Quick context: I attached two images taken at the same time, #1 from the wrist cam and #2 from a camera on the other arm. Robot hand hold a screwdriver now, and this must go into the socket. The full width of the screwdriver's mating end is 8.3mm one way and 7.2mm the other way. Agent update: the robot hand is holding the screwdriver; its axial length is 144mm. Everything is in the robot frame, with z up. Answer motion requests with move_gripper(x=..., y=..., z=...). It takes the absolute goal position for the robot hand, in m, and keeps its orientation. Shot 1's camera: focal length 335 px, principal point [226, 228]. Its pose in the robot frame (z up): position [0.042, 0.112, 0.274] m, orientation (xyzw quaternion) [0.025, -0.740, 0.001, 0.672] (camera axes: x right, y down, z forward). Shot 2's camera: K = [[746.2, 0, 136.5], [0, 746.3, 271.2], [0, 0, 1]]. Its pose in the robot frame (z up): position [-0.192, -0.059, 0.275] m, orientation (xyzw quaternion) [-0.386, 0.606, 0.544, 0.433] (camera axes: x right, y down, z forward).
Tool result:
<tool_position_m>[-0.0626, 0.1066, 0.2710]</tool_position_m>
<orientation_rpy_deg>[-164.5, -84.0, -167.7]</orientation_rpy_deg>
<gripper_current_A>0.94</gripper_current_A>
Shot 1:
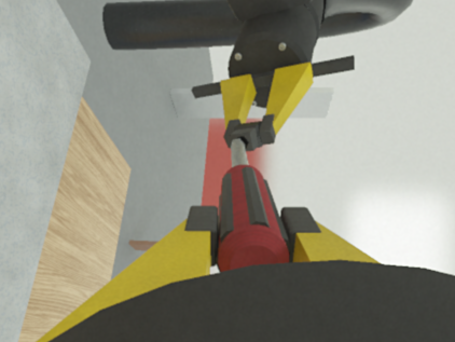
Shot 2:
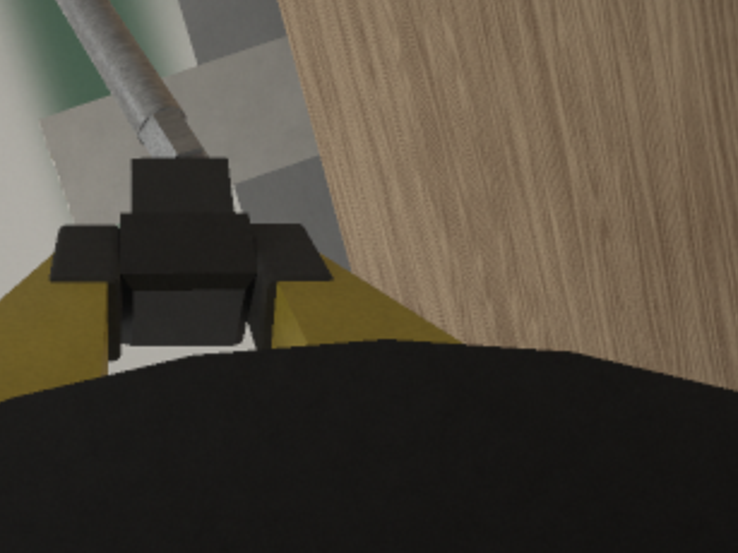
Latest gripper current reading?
0.94 A
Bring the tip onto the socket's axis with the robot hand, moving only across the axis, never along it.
move_gripper(x=-0.0620, y=0.1066, z=0.2729)
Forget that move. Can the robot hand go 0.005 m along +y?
move_gripper(x=-0.0626, y=0.1116, z=0.2710)
